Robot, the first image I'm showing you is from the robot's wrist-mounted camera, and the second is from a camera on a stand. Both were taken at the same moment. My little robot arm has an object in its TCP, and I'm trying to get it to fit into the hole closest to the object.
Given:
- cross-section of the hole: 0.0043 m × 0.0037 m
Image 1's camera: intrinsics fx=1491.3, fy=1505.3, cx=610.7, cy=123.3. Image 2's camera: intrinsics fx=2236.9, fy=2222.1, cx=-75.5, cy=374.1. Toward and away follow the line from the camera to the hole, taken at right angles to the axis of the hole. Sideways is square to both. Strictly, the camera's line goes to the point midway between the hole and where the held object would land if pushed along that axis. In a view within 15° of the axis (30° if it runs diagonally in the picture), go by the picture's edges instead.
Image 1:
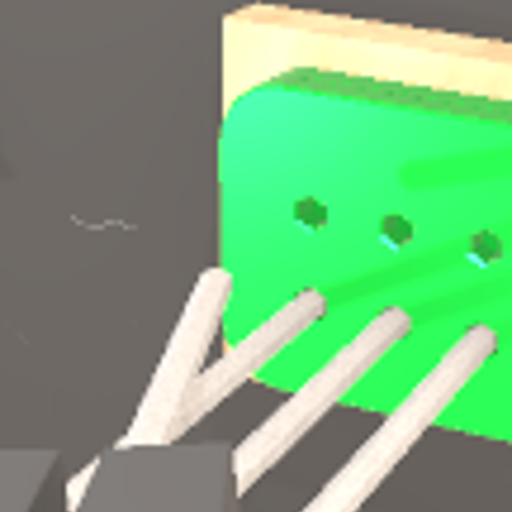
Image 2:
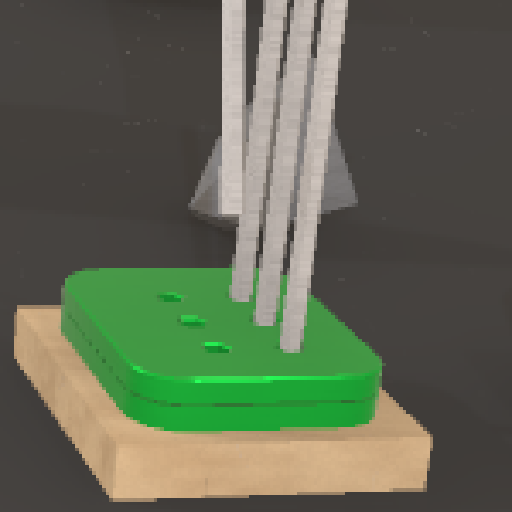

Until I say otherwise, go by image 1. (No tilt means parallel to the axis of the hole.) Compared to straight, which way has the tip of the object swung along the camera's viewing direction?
Away from the camera
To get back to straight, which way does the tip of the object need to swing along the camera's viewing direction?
Toward the camera
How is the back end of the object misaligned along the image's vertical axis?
Tilted down
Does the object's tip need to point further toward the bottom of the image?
Yes
